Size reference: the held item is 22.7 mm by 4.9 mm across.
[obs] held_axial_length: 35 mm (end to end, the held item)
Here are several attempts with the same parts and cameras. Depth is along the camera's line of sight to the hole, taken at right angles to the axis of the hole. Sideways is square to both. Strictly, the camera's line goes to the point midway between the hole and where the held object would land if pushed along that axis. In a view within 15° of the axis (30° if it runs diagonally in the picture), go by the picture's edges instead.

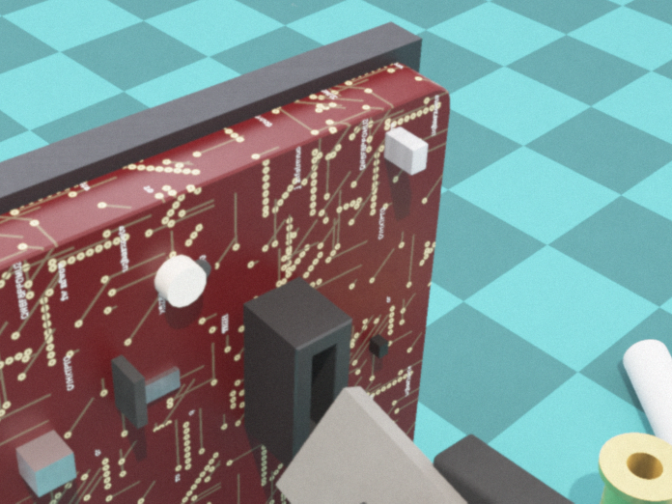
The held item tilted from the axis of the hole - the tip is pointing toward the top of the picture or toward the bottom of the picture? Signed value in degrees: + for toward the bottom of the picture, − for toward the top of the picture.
-6
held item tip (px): (316, 435)
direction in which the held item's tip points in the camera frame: [-0.62, -0.61, 0.49]
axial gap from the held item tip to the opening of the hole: 4.7 mm

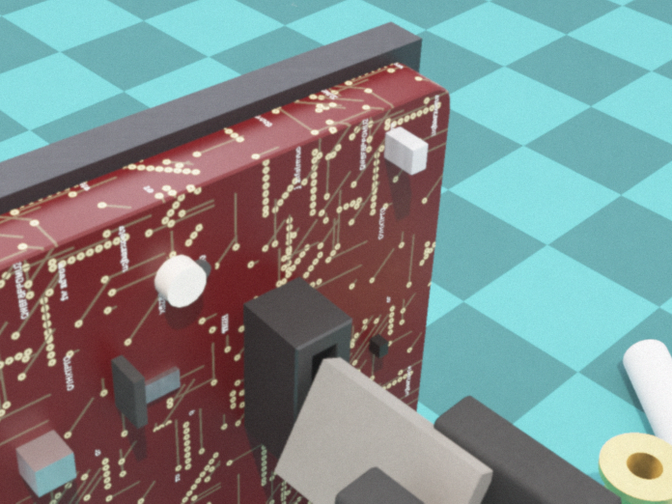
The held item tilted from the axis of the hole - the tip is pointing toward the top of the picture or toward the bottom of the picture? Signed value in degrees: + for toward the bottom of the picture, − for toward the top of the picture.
4
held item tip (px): (306, 414)
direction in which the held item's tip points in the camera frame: [-0.71, -0.44, 0.55]
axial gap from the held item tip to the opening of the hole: 1.4 mm

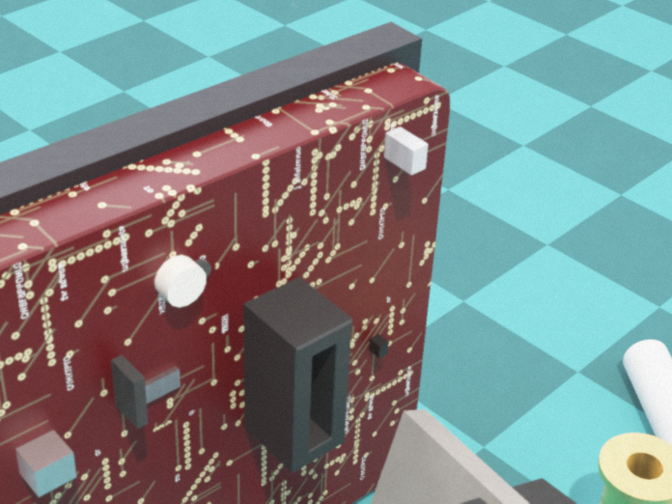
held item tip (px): (393, 466)
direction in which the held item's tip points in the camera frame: [-0.53, -0.42, 0.74]
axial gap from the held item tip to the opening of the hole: 18.3 mm
